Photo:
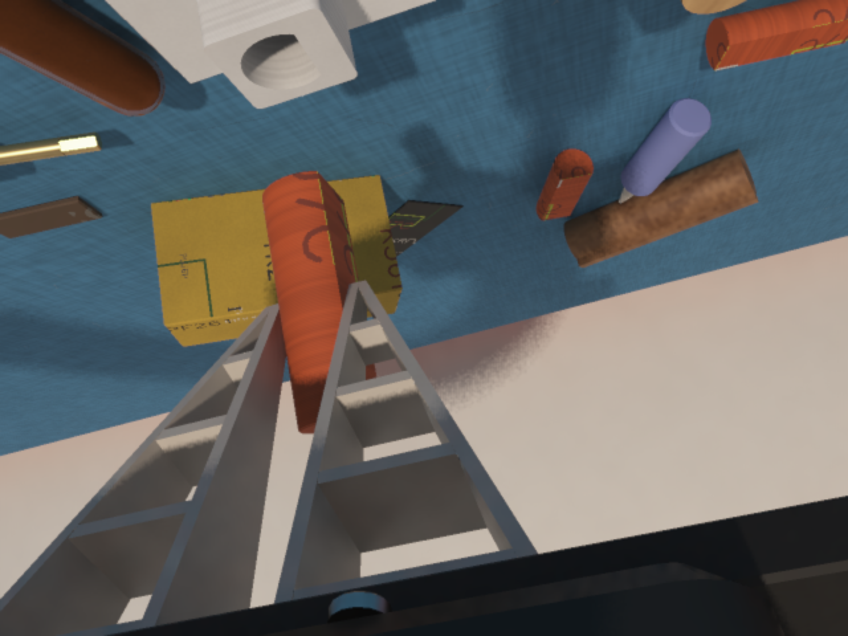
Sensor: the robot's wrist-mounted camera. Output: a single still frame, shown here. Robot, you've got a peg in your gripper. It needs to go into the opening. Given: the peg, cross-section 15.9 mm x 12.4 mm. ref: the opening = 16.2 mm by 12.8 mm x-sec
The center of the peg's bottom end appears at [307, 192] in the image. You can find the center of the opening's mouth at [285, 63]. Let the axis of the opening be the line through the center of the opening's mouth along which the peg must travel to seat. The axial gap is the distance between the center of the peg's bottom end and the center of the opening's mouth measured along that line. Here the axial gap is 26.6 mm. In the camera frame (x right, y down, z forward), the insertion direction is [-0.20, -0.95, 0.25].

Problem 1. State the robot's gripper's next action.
It's lined up and straight, so push it straight in.
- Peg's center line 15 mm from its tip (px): [321, 271]
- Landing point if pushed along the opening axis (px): [285, 63]
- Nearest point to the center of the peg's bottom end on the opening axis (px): [307, 192]
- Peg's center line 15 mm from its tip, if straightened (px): [320, 271]
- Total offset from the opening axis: 0.0 mm
